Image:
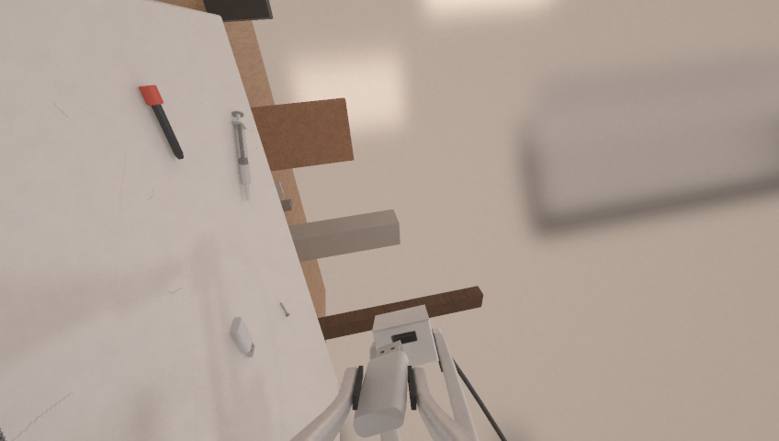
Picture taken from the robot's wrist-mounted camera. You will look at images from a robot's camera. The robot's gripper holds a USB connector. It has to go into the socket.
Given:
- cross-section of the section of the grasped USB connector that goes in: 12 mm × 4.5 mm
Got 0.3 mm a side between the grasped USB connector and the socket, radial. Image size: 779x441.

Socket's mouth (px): [404, 338]
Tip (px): [390, 347]
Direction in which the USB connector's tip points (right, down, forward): [0.09, -0.10, 0.99]
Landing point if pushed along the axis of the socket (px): [390, 340]

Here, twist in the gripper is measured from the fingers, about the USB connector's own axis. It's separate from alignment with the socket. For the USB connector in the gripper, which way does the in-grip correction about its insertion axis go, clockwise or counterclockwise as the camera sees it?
clockwise

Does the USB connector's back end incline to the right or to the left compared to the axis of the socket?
Left

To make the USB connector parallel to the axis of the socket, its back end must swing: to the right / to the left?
Right

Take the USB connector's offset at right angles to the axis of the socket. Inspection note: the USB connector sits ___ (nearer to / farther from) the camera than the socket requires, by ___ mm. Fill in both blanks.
Farther from, 1 mm

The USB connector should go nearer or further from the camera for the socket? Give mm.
Nearer, 1 mm.

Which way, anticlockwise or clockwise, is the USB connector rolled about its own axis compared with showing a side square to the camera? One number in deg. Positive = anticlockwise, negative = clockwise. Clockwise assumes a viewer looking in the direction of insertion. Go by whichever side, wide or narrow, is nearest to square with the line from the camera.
31

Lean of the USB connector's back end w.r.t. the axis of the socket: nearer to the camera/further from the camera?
Further

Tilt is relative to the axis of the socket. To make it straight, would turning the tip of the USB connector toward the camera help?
No

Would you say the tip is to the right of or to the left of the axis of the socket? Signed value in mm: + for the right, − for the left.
-7

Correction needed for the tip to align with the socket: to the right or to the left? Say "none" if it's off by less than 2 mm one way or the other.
Right

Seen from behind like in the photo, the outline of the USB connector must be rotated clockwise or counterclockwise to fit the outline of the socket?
clockwise

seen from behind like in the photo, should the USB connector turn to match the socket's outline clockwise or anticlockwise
clockwise
